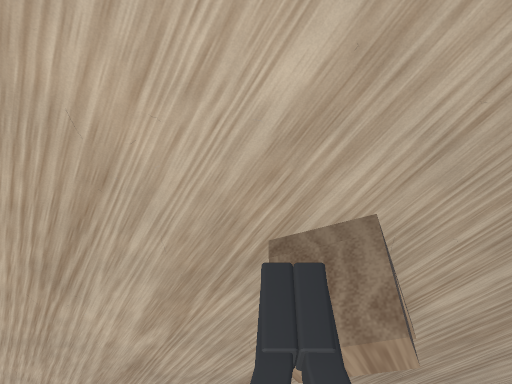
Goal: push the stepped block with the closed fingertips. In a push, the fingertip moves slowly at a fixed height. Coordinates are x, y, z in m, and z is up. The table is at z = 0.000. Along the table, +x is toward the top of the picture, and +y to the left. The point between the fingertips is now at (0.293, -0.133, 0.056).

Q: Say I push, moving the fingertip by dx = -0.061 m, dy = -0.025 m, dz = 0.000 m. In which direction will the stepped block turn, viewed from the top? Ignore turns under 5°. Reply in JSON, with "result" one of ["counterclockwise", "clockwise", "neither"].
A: {"result": "neither"}
